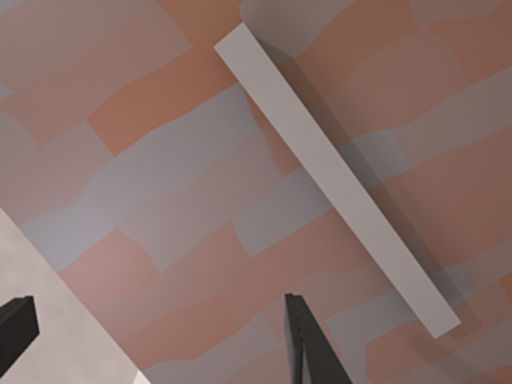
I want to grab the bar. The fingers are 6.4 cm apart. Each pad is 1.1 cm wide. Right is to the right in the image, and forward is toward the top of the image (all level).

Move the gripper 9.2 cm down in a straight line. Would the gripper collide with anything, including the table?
No.
